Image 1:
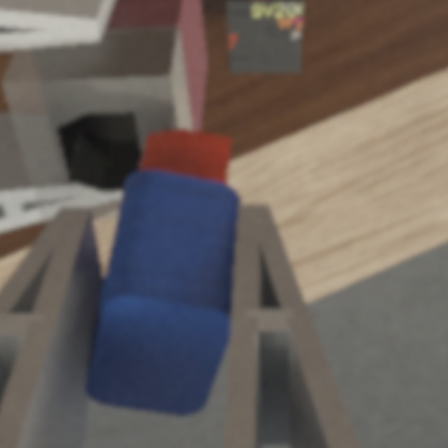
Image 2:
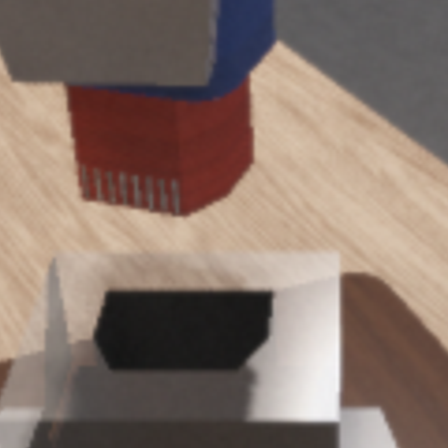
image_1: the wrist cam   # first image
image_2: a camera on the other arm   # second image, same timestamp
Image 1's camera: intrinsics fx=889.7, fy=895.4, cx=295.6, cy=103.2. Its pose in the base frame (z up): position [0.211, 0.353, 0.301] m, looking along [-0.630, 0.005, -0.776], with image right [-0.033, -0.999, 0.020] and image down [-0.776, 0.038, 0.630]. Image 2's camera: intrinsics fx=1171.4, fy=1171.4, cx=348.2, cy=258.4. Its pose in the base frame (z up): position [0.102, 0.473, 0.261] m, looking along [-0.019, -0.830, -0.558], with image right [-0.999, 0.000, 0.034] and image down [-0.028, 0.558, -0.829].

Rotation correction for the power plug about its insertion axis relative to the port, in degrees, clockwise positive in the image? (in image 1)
-17

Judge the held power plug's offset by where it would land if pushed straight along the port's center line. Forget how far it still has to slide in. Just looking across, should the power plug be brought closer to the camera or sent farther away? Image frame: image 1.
farther away

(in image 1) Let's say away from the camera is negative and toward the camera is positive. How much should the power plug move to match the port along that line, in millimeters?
-7 mm

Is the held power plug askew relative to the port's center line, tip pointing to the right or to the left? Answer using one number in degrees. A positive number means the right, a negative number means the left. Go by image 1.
0

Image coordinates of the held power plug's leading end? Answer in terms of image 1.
[180, 168]

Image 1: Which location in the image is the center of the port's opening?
[102, 154]

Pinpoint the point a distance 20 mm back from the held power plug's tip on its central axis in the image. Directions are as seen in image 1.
[168, 267]

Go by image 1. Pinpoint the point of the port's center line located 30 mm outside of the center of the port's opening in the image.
[68, 299]

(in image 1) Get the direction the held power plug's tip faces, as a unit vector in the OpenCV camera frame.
[-0.02, -0.60, 0.80]

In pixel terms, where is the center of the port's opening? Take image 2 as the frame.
[182, 328]

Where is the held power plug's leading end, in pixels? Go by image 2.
[159, 180]

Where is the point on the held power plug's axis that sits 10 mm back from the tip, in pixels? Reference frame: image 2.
[150, 89]

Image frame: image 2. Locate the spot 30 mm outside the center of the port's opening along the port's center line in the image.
[153, 28]

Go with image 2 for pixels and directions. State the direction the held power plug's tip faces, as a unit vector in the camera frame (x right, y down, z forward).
[0.00, 0.83, 0.56]

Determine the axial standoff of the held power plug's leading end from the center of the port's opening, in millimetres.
8

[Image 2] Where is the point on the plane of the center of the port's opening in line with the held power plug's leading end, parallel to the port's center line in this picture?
[166, 247]

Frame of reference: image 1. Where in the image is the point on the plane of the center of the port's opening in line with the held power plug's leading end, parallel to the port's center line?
[185, 134]

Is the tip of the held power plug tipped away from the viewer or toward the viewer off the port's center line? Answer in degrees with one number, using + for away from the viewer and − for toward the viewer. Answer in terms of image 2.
0
